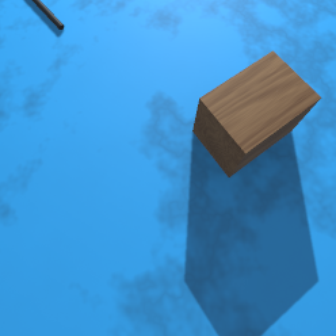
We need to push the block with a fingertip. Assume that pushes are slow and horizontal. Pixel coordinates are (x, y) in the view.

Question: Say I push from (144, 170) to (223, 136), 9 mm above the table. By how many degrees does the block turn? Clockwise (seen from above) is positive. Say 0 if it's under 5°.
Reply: 0

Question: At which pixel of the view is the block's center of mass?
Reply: (250, 116)
